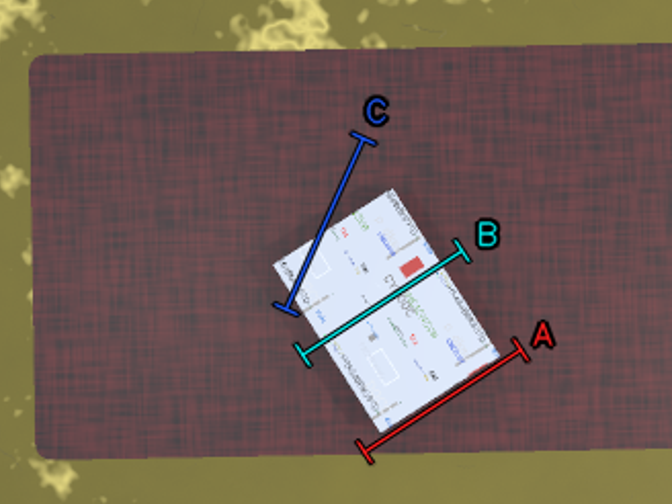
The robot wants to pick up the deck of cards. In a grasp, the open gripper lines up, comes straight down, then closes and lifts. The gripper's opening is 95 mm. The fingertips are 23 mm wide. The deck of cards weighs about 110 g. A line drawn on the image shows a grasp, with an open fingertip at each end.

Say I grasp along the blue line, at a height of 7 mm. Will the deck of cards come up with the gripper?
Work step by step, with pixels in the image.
Open fingertips: (286, 309) and (363, 138)
Way in: clear.
The fingers overlap it by 13 mm from their tips.
They meet a corner or a slope.
That's too steep for friction to hold.
Answer: No
